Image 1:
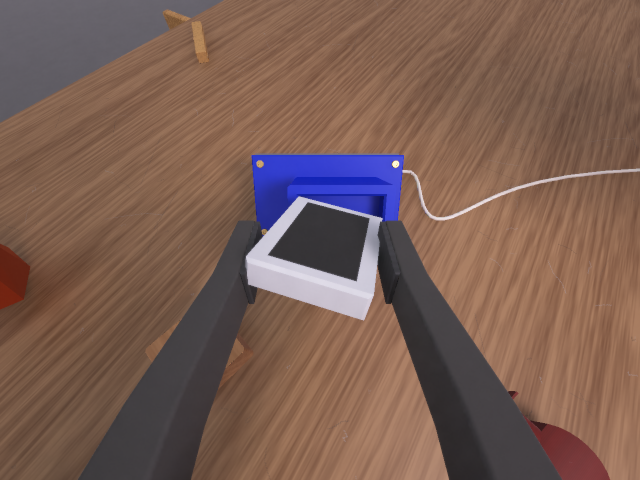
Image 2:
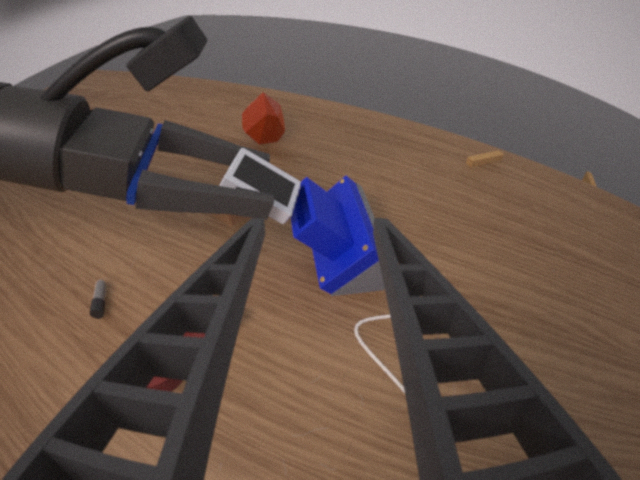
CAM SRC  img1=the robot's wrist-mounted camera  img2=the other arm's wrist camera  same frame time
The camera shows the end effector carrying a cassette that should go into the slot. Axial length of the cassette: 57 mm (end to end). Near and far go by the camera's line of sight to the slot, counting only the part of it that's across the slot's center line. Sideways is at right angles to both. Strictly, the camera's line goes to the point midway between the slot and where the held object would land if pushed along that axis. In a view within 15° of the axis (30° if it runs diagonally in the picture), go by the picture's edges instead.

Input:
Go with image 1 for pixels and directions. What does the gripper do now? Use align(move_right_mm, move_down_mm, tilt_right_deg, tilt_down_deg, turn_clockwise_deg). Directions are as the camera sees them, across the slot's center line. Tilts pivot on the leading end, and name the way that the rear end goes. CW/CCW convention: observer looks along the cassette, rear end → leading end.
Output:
align(2.1, -2.6, 14, -12, -11)
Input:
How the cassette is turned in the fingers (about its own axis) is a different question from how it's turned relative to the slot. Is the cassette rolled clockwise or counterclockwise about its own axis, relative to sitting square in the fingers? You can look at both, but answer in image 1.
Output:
clockwise
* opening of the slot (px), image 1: (341, 209)
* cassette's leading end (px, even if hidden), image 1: (337, 216)
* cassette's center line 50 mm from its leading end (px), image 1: (310, 277)
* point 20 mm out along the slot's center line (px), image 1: (344, 218)
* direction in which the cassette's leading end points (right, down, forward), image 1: [0.24, -0.49, 0.84]
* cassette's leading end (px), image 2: (293, 202)
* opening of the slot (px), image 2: (300, 205)
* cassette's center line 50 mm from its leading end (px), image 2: (238, 171)
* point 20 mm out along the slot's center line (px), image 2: (282, 193)
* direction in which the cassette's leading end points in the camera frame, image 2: [0.82, 0.47, 0.32]
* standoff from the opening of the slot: 5.3 mm
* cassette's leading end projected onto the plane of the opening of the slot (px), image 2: (298, 206)
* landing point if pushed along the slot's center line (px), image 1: (337, 214)
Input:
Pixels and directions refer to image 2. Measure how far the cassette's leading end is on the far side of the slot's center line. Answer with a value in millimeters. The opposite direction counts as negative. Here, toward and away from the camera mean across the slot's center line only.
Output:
3.0
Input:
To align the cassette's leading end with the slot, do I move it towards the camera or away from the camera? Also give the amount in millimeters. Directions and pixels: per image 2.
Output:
towards, 3.0 mm
